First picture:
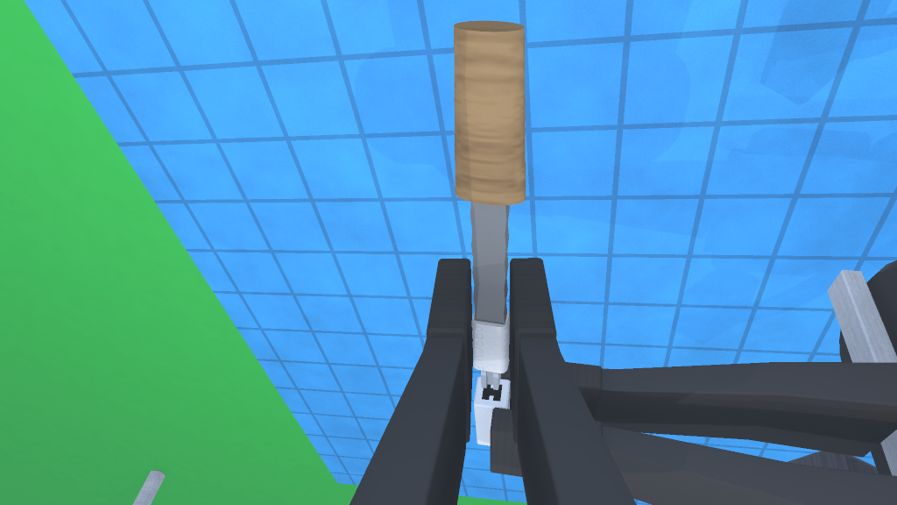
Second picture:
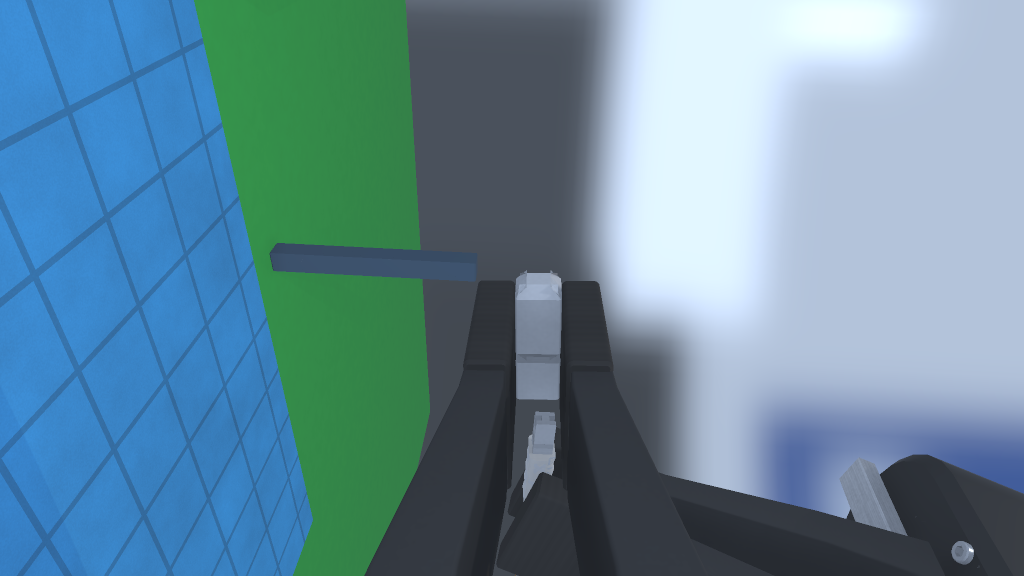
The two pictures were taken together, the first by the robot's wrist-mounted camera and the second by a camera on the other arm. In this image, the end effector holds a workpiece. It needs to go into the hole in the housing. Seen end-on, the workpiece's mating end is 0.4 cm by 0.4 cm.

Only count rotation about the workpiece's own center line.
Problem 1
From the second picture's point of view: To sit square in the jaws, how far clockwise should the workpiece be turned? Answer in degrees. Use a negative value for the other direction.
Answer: 10.8
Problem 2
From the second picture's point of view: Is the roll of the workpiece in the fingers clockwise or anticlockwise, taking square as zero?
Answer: anticlockwise
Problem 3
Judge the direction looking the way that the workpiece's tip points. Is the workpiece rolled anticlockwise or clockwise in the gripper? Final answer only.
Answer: clockwise
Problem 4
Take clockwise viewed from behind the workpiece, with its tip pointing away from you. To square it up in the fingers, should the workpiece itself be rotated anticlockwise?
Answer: yes
